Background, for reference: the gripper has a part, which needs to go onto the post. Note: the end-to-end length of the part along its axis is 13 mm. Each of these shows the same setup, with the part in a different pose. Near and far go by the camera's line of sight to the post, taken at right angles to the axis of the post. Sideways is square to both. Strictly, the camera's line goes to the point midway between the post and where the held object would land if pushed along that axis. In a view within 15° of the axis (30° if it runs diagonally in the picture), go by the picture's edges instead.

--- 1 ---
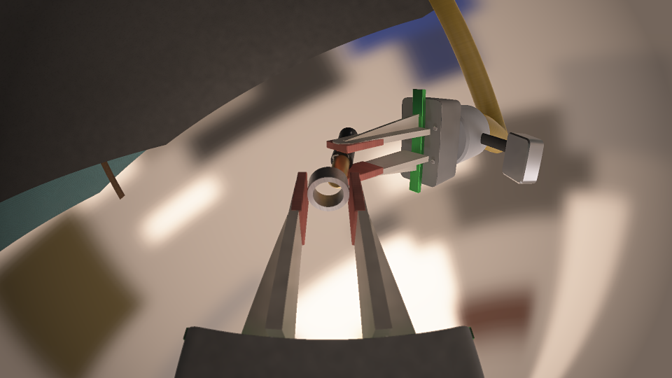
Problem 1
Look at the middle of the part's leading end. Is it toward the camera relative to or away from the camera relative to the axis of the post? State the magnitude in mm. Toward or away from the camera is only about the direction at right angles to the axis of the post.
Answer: Away, 1.4 mm
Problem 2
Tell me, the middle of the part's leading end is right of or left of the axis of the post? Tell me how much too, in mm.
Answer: Left, 4.9 mm
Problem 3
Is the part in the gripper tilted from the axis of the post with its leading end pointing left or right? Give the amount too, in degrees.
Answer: Left, 9°
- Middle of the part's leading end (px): (328, 183)
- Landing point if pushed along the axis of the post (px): (329, 181)

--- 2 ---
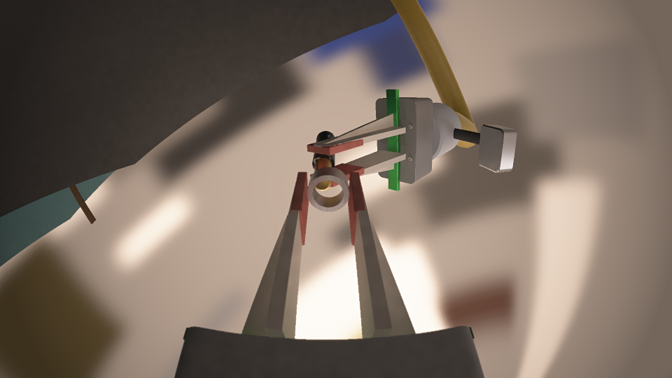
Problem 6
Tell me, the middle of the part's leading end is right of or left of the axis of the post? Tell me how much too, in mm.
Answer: Right, 4.8 mm
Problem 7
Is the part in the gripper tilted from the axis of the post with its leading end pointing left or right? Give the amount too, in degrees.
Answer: Right, 1°
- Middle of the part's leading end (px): (328, 184)
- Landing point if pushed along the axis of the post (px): (328, 184)

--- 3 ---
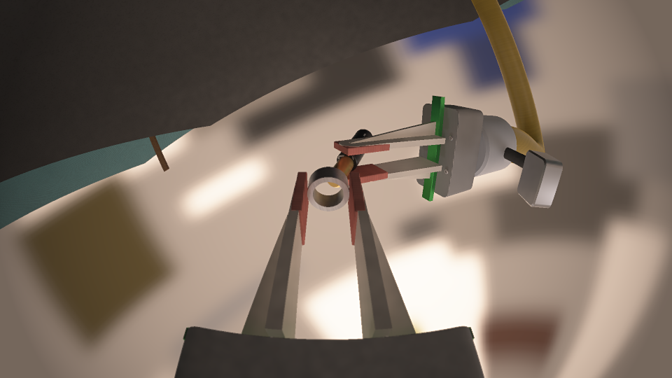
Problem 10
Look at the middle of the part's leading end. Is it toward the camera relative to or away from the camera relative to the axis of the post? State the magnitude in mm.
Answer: Toward, 4.8 mm
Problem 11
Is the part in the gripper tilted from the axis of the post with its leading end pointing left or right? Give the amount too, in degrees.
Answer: Left, 19°
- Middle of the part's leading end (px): (328, 183)
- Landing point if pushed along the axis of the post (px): (334, 175)

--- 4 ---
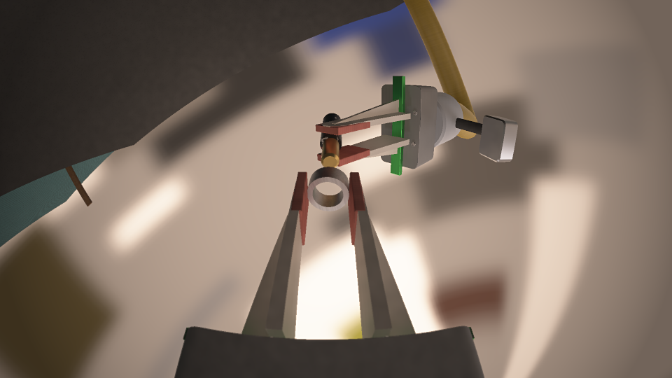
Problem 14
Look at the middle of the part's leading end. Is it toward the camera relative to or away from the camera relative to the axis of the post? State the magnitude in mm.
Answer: Away, 9.6 mm
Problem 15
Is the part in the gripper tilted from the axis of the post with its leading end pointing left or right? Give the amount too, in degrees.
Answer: Right, 3°
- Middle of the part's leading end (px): (329, 183)
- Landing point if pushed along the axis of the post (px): (329, 173)

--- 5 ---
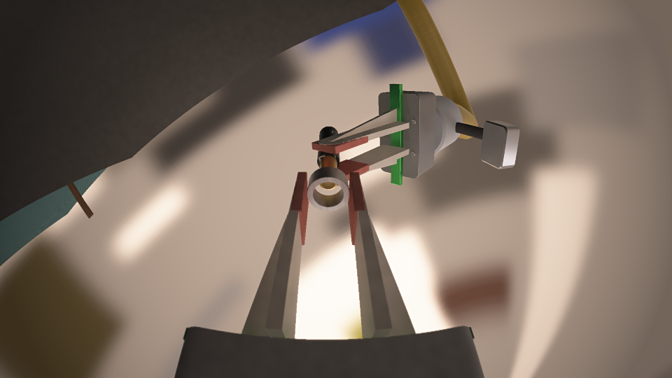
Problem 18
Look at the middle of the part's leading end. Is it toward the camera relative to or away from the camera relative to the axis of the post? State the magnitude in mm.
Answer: 0.0 mm
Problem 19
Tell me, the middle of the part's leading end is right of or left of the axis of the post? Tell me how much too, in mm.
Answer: 0.0 mm
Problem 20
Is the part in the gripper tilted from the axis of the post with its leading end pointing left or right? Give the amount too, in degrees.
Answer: 0°
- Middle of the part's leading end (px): (328, 183)
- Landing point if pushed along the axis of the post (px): (328, 183)

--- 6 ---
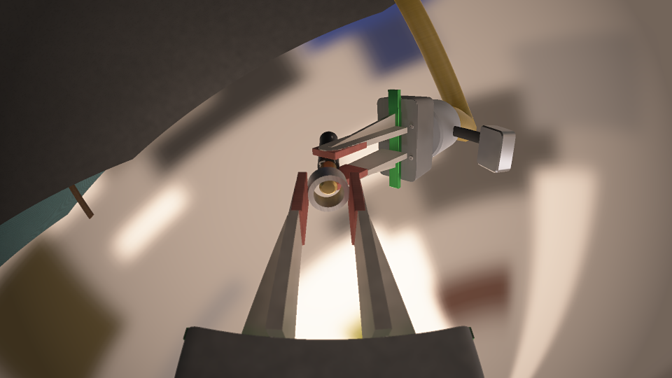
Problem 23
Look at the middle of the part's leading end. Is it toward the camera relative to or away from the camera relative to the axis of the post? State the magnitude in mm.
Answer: Toward, 6.0 mm
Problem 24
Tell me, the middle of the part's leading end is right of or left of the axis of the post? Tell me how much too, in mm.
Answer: Left, 0.9 mm
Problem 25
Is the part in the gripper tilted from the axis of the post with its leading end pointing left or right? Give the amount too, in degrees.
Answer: Left, 6°
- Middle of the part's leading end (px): (327, 184)
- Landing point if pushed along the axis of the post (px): (327, 181)

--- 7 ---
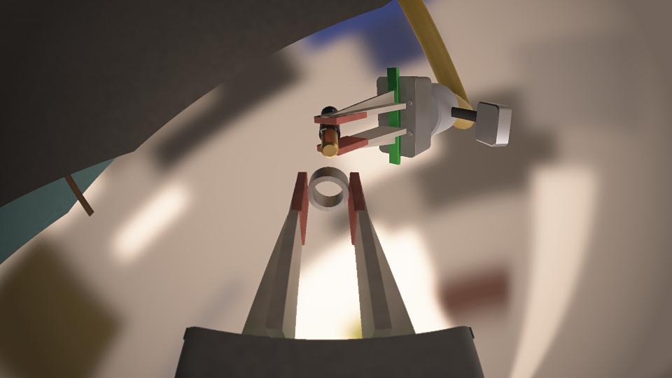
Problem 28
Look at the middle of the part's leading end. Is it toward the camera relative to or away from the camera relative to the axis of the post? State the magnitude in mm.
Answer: Away, 14.3 mm
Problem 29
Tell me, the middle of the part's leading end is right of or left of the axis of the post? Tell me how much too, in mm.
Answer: Left, 0.3 mm
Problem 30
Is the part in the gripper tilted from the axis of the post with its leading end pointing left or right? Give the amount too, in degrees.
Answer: Right, 4°
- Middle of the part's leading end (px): (329, 184)
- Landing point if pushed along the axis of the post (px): (329, 167)

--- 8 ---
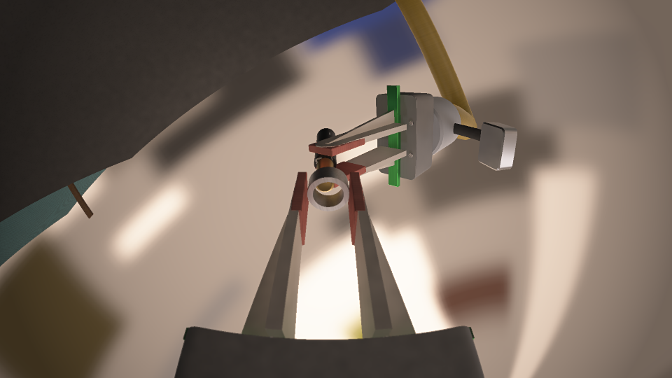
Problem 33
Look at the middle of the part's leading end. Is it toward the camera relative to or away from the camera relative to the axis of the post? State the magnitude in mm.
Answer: Toward, 2.0 mm
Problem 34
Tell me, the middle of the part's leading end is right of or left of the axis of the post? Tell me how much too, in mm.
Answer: Right, 2.5 mm
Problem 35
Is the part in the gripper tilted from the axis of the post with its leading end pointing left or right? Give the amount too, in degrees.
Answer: 0°
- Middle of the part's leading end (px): (328, 183)
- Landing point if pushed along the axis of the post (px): (328, 183)
